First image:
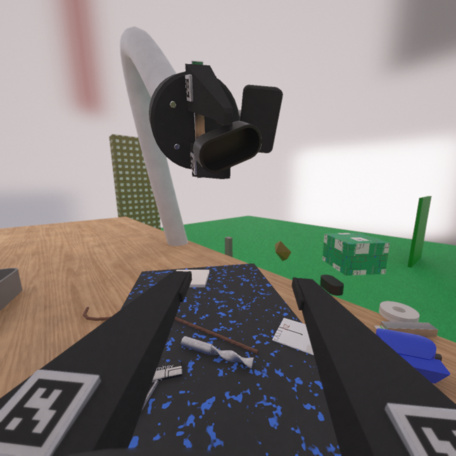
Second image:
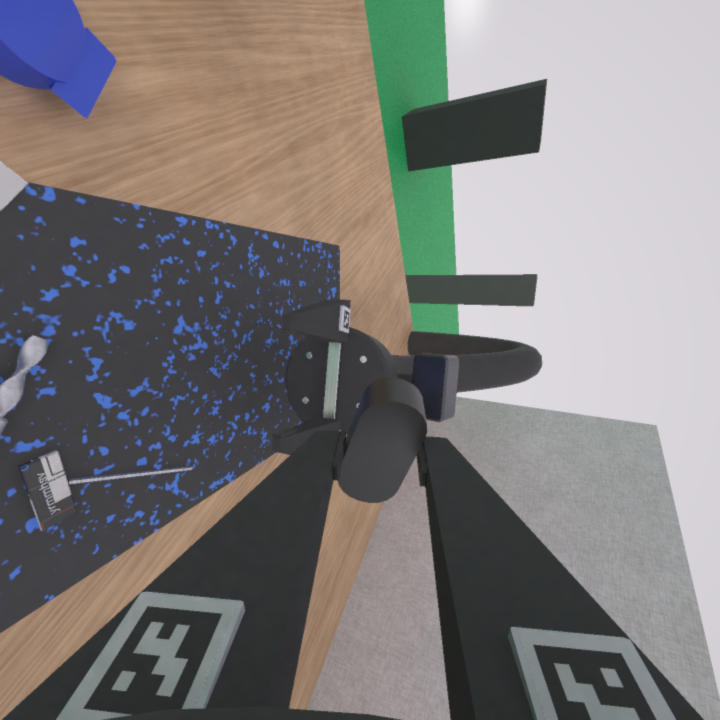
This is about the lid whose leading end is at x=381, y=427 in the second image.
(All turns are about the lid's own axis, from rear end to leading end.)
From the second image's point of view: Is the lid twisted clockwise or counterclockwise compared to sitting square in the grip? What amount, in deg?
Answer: Clockwise, 18 degrees

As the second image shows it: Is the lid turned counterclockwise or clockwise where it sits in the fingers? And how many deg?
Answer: Clockwise, 18 degrees

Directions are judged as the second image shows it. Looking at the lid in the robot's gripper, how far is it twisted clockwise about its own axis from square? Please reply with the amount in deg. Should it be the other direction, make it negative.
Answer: 18

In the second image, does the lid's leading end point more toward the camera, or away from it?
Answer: Away

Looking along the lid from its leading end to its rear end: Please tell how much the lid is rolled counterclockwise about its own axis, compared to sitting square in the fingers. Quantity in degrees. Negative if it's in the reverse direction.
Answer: 18
